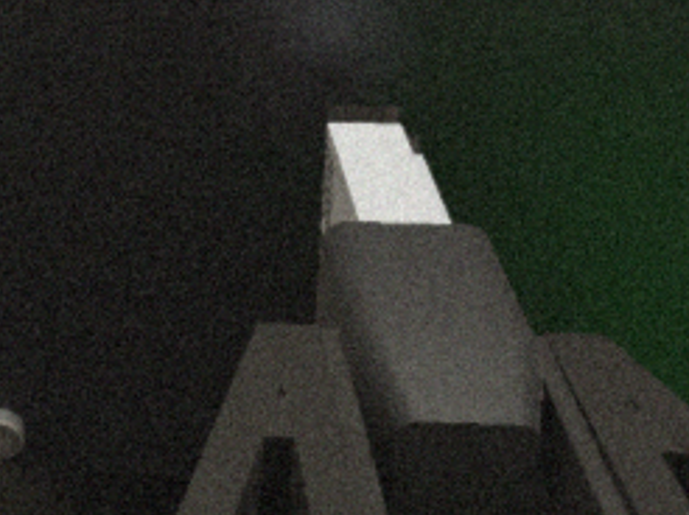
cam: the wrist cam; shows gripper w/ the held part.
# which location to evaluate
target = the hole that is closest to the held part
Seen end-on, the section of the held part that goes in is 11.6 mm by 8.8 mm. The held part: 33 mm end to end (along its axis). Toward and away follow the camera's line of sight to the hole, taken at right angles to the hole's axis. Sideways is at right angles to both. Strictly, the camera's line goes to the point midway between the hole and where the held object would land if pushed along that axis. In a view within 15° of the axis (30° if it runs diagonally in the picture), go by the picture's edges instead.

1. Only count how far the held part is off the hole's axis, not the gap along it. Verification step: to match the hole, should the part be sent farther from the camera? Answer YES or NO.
YES

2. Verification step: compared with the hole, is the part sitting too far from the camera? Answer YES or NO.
NO
